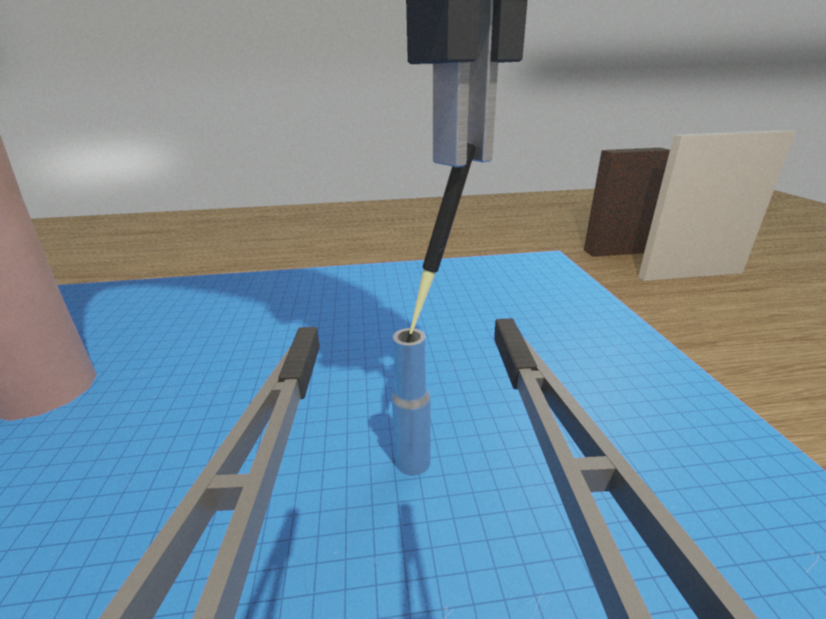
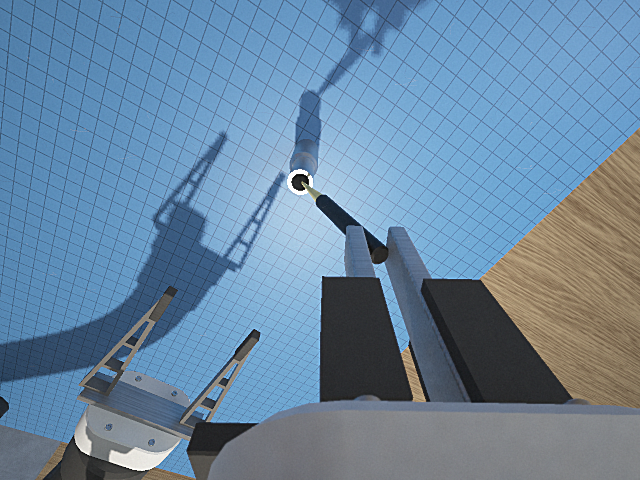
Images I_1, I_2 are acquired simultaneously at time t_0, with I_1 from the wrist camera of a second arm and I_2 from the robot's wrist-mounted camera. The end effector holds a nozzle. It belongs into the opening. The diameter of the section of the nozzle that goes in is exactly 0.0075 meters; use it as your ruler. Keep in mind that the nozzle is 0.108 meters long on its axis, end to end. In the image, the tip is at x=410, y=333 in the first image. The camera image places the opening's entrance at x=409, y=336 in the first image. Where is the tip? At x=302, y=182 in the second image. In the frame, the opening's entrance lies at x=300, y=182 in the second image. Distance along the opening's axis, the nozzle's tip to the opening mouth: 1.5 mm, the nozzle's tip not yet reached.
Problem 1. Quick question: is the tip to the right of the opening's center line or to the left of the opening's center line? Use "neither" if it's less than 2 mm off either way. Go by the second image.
neither
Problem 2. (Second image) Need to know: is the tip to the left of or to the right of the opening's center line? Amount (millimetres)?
Right, 1.4 mm
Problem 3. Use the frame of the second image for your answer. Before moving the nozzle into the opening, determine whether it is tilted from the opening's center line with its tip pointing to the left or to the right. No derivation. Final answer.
Left
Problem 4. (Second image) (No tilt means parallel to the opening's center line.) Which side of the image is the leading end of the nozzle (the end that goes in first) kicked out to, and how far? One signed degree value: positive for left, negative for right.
21.5°
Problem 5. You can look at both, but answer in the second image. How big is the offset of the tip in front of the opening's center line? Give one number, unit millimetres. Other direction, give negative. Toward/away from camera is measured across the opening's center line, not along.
+0.7
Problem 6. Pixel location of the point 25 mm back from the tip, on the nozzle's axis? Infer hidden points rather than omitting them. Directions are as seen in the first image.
x=422, y=293
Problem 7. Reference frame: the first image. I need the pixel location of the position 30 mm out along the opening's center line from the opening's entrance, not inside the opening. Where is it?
x=407, y=290
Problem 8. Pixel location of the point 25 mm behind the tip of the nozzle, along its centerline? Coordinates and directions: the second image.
x=314, y=193
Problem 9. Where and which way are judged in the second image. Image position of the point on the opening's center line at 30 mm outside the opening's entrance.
x=297, y=196
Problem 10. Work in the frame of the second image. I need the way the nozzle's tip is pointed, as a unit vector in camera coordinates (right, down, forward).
[-0.37, -0.45, 0.81]
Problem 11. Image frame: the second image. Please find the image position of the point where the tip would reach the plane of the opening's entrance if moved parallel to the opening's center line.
x=302, y=181
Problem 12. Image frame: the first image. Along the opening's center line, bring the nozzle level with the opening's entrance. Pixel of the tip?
x=410, y=335
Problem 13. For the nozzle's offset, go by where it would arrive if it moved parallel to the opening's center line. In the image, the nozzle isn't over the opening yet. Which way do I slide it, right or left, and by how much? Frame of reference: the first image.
Left, 1.0 mm
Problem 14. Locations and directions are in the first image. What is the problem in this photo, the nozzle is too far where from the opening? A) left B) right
B
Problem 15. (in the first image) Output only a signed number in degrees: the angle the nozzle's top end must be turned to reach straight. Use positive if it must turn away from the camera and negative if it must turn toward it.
-13.2
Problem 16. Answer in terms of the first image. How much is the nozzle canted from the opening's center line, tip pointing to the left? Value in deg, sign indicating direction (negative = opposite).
+17.6
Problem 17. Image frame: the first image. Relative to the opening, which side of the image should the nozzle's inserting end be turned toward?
Right
